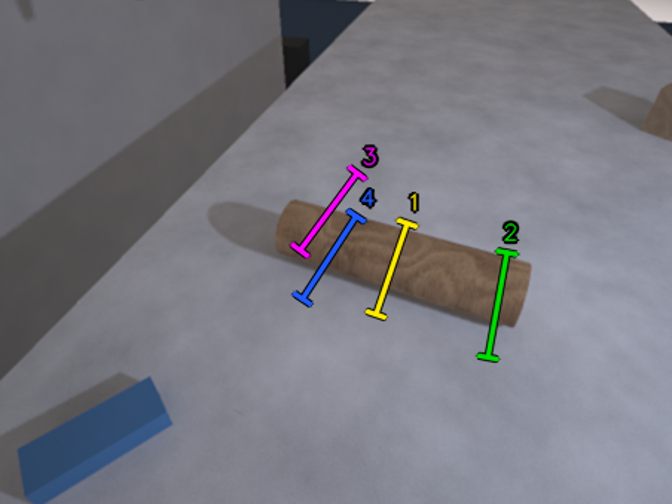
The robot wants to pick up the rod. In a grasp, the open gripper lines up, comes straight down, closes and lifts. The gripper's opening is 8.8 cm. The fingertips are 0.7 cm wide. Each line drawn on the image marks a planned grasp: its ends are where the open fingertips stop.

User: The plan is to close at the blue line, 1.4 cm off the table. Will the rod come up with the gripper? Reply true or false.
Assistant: true
